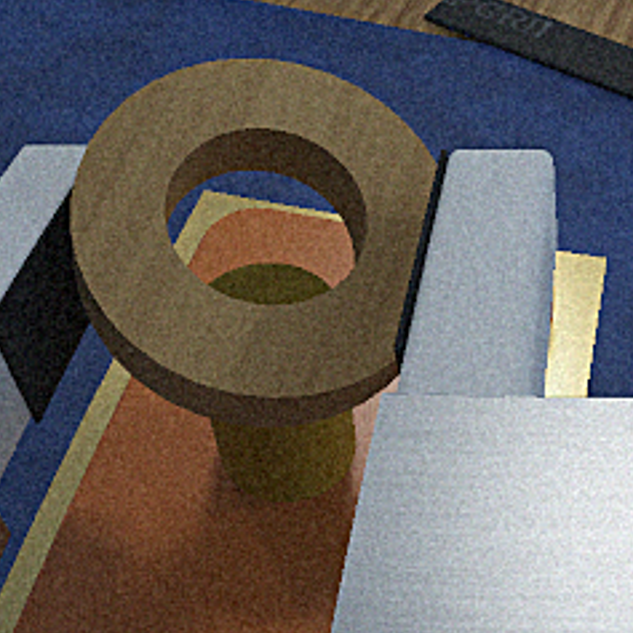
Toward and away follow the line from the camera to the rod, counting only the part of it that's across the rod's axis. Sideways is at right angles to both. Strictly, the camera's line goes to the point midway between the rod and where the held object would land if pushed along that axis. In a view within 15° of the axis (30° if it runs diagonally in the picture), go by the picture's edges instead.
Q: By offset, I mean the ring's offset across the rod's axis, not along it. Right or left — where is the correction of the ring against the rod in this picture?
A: Left
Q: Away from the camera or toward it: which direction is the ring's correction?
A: Toward the camera.
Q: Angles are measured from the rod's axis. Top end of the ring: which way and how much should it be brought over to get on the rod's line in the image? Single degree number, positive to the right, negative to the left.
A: -10.0°
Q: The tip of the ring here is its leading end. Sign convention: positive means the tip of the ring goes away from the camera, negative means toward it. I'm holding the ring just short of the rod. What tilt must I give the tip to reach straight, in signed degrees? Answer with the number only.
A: -16.2
